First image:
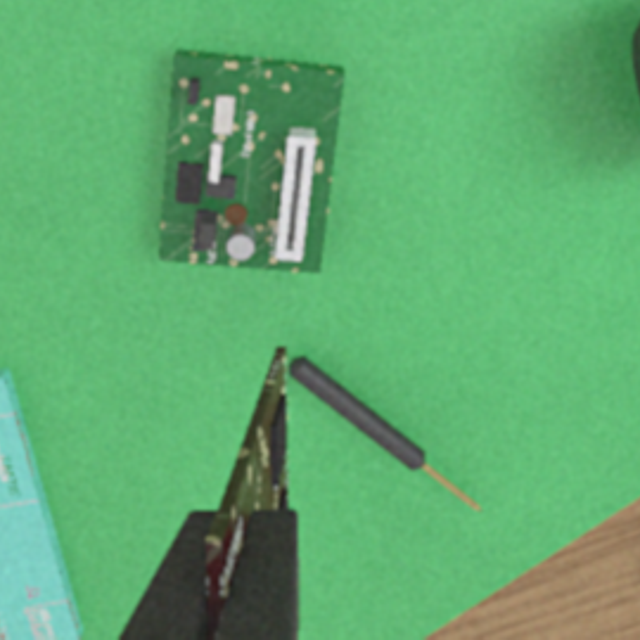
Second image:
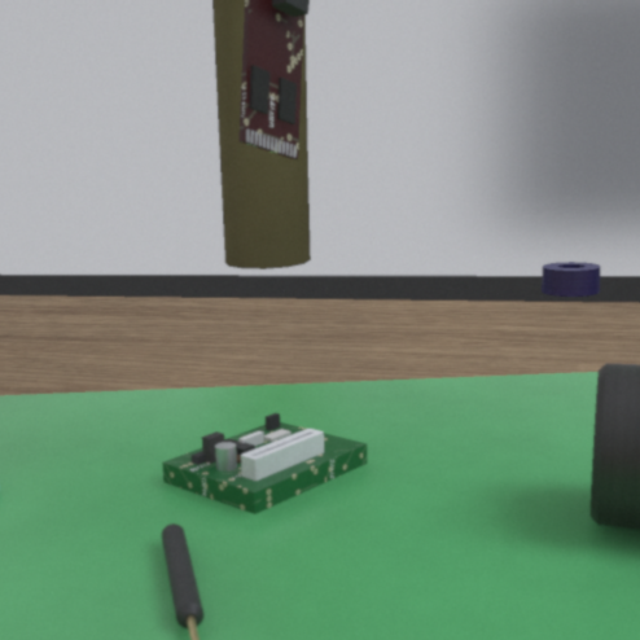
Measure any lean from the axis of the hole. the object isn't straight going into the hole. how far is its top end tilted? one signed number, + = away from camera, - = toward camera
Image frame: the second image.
+14°

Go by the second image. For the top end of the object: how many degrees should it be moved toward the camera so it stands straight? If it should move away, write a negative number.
+14°

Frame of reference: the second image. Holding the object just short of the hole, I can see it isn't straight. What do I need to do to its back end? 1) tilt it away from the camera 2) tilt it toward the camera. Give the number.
2

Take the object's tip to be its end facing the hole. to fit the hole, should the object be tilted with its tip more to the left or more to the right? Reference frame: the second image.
right

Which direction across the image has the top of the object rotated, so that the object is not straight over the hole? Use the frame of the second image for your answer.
Right

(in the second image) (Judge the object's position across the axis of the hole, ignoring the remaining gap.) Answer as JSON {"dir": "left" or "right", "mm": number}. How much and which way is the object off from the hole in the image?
{"dir": "left", "mm": 0.9}
